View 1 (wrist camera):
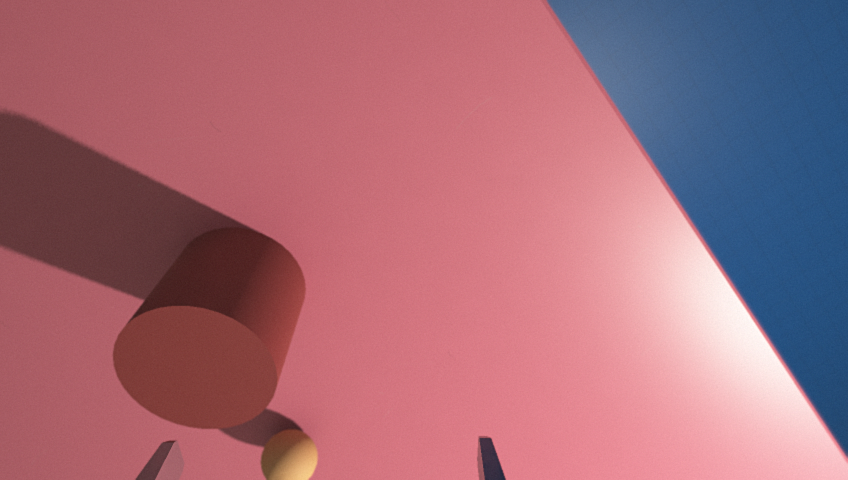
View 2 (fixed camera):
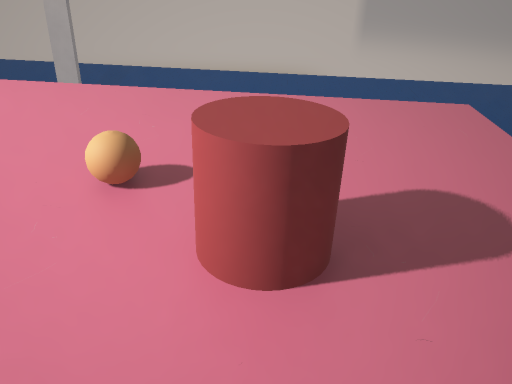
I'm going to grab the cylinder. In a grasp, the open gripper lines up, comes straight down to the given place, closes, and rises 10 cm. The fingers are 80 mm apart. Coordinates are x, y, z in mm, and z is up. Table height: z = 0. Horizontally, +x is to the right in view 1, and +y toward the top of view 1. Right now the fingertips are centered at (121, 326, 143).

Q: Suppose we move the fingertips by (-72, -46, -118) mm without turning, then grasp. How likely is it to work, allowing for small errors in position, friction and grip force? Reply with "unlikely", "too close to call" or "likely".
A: likely

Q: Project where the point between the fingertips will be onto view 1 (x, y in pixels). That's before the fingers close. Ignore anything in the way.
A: (226, 322)
